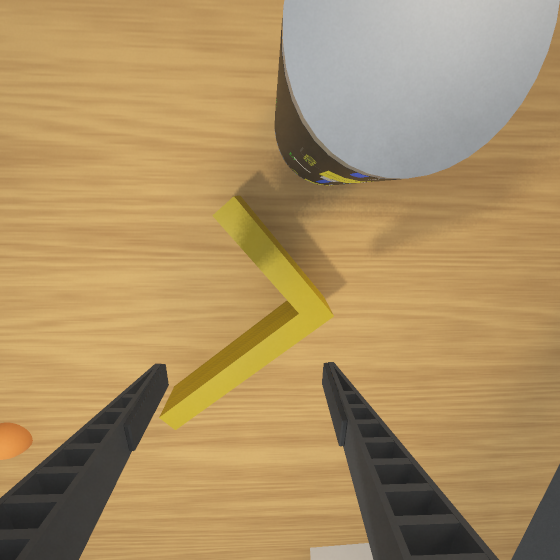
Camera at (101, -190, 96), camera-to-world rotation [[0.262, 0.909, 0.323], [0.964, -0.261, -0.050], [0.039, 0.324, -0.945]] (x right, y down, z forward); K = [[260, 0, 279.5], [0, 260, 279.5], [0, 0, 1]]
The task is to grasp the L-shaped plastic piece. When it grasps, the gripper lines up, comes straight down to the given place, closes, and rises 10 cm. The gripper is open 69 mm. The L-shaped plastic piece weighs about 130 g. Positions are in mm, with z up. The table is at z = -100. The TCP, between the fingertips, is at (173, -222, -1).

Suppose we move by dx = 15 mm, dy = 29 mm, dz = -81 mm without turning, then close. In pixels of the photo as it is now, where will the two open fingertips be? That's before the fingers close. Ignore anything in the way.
(251, 309) and (342, 309)

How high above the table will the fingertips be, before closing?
18 mm

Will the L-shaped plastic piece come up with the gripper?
Yes

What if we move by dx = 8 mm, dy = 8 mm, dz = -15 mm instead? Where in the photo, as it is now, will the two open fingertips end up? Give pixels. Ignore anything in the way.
(199, 362) and (334, 361)

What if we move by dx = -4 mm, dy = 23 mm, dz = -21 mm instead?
(222, 329) and (356, 329)

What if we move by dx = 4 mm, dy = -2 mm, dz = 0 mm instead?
(167, 383) and (320, 381)

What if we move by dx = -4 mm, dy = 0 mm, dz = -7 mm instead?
(170, 357) and (317, 355)
